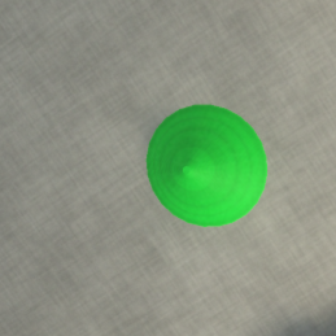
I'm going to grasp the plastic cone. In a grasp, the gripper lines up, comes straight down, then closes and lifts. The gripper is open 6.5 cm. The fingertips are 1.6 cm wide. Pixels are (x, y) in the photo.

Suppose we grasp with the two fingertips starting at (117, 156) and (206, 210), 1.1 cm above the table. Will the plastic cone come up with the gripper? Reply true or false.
false
